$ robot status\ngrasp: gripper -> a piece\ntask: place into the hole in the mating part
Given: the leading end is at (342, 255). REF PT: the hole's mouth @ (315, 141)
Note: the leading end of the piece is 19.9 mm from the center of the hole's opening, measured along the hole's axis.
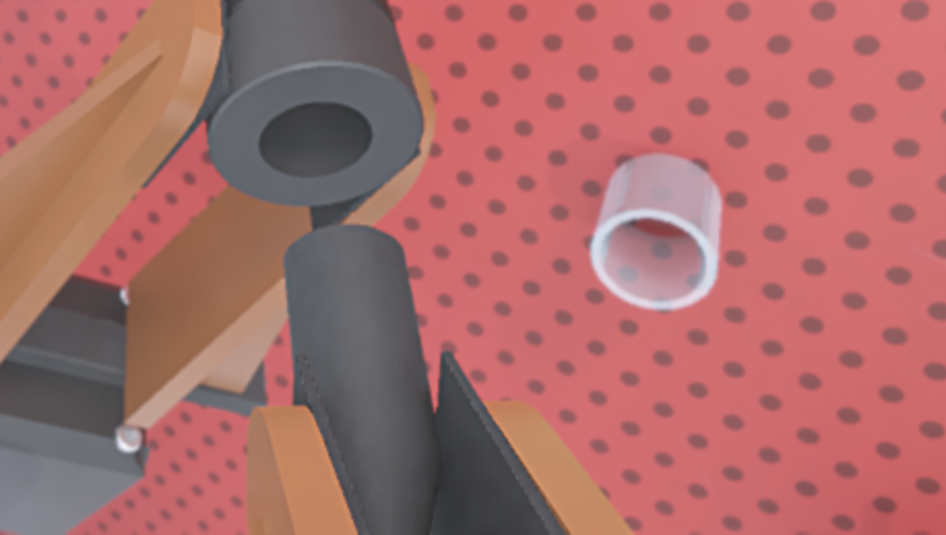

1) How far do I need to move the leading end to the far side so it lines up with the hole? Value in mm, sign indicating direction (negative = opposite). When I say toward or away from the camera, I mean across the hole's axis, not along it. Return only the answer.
5

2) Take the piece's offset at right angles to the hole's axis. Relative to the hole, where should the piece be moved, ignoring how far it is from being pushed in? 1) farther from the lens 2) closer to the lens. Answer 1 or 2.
1

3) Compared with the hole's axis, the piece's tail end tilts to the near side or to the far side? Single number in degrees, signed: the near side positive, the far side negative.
-2

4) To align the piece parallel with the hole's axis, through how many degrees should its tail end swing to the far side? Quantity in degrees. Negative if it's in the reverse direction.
-2

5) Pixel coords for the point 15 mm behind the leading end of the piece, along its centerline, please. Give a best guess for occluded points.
(362, 397)

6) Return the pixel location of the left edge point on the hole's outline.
(259, 150)

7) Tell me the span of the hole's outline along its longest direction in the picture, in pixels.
115

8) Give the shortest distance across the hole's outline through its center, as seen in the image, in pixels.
74

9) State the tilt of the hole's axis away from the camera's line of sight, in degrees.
49

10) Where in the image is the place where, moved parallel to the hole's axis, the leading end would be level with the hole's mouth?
(313, 111)
